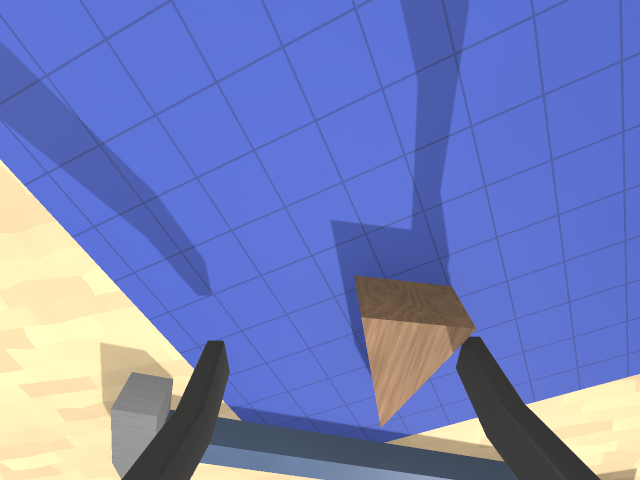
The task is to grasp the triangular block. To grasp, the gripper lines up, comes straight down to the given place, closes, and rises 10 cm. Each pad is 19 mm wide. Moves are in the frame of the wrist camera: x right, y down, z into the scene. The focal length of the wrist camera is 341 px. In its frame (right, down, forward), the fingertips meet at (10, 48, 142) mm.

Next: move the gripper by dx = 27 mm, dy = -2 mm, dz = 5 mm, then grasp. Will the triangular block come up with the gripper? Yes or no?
Yes

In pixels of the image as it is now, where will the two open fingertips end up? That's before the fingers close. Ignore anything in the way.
(292, 349) and (517, 345)

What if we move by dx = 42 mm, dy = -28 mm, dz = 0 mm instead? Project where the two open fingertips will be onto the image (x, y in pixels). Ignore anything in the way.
(328, 290) and (560, 286)

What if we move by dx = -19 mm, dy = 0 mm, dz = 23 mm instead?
(200, 340) and (400, 337)

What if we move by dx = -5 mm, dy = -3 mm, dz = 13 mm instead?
(223, 339) and (436, 336)

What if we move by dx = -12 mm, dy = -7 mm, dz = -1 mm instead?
(196, 341) and (430, 337)
